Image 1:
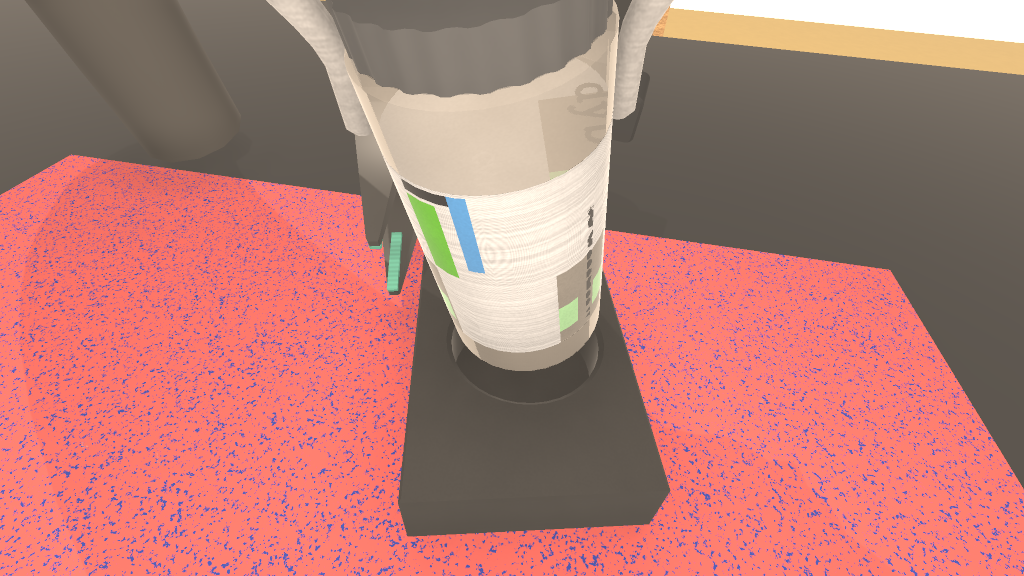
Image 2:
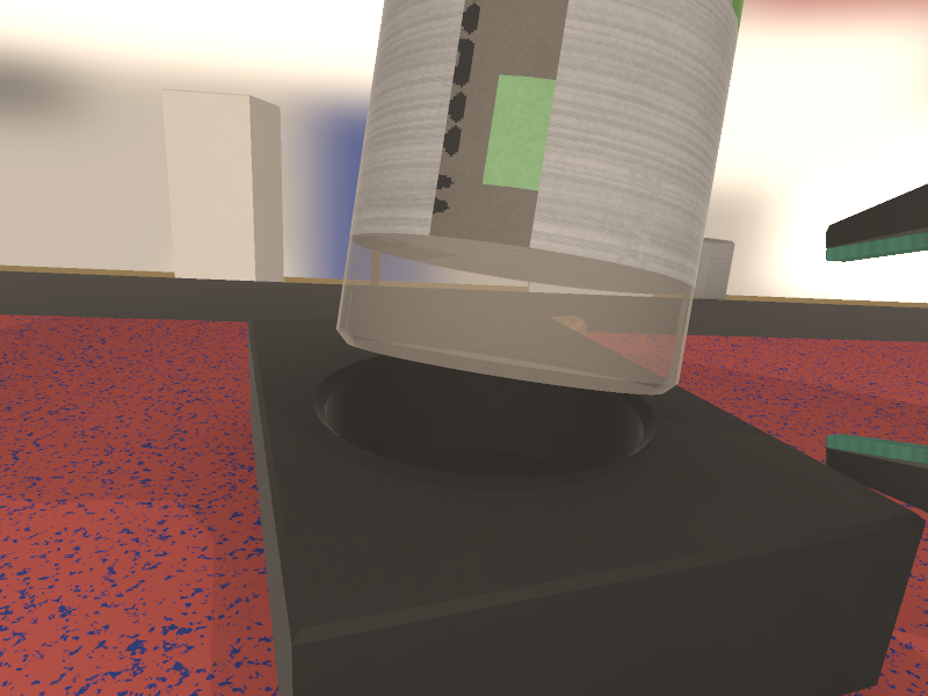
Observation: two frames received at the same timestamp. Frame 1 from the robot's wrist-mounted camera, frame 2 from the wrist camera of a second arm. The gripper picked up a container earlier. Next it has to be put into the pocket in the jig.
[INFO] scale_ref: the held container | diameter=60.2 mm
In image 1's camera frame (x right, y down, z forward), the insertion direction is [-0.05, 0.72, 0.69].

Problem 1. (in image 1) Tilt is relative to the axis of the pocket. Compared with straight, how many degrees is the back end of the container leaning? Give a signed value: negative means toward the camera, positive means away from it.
-13°
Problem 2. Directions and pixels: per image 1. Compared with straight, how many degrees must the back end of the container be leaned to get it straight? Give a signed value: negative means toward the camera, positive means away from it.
+13°
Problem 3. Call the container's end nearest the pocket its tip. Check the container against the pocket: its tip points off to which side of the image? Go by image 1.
Right
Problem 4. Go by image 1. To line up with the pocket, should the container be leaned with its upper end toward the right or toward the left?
Its upper end should be leaned toward the right.
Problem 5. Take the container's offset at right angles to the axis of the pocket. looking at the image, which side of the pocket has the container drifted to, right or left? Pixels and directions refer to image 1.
left
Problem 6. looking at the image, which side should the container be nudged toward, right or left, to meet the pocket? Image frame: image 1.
right
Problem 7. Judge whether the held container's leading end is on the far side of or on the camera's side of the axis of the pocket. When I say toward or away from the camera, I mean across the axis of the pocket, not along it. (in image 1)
far side
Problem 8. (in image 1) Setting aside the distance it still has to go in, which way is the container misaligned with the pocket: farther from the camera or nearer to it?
Farther
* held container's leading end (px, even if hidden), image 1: (526, 306)
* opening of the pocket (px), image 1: (525, 336)
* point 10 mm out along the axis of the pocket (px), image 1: (527, 320)
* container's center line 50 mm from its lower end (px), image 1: (512, 226)
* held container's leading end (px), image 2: (502, 364)
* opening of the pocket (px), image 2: (484, 396)
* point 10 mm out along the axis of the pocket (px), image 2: (487, 348)
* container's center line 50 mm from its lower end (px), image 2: (547, 86)
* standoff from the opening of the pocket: 0.0094 m
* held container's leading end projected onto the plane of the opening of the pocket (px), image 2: (499, 413)
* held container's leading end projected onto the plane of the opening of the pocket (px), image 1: (524, 321)
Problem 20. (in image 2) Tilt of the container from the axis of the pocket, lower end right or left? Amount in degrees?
left, 5°
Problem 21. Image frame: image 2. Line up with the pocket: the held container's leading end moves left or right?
left
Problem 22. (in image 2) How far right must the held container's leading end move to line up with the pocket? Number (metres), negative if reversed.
-0.0030
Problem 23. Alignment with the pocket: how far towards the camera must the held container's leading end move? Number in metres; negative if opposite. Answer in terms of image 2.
-0.0078
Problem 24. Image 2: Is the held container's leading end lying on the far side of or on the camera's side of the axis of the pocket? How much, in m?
camera's side, 0.0078 m
